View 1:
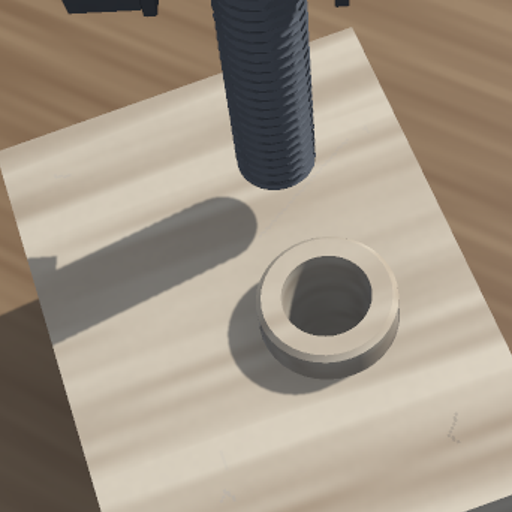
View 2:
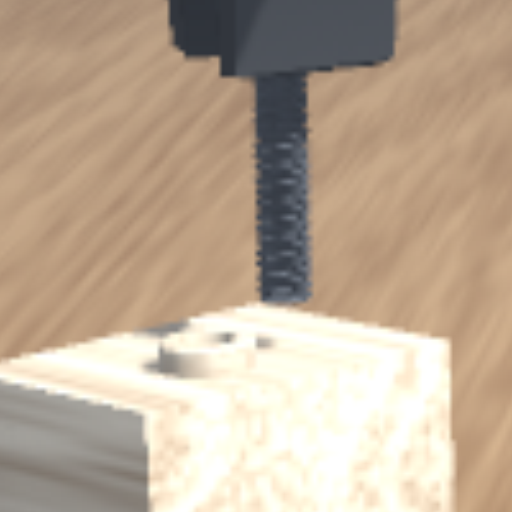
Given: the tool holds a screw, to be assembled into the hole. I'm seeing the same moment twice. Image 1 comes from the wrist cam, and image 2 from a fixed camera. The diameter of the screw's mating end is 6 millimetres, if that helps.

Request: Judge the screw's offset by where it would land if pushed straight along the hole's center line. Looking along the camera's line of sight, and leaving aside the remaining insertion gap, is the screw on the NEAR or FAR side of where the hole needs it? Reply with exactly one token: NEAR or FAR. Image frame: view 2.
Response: FAR

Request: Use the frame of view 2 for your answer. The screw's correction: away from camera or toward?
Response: Toward the camera.

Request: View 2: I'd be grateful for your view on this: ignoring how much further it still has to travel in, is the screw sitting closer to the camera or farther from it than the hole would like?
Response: farther

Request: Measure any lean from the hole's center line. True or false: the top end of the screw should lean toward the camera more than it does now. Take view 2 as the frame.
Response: False

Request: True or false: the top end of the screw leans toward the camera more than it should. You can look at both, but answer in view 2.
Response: True

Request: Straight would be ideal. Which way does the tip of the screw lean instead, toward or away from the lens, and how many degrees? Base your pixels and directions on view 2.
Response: Away from the lens, 2°

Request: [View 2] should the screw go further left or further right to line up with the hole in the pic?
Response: further left

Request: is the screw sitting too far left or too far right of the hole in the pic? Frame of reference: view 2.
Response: too far right

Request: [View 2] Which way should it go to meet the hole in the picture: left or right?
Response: Left
